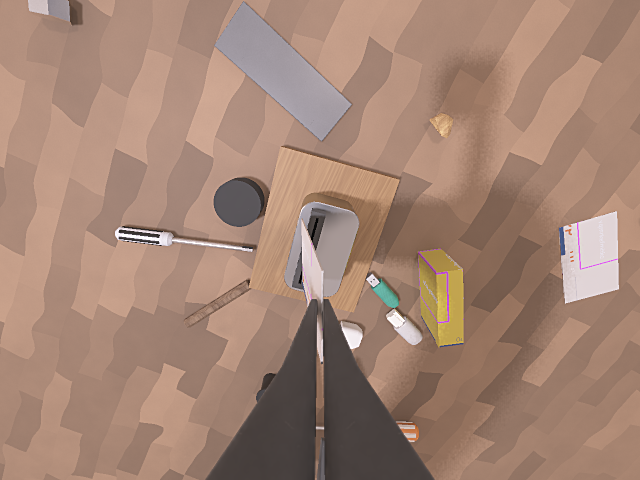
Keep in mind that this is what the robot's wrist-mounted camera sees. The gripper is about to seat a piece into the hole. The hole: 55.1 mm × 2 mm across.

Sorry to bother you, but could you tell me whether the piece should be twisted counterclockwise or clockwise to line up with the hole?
Clockwise
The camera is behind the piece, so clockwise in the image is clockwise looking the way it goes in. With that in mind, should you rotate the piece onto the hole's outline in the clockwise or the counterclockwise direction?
Rotate it in the clockwise direction.
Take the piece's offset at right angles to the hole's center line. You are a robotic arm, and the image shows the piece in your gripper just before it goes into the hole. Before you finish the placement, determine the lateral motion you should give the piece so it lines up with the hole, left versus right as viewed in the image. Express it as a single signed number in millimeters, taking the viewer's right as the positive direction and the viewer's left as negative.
+4.1 mm
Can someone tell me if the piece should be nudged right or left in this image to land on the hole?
It should be nudged right.
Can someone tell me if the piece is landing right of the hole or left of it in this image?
It's landing left of it.
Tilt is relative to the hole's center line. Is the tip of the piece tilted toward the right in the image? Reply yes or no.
no
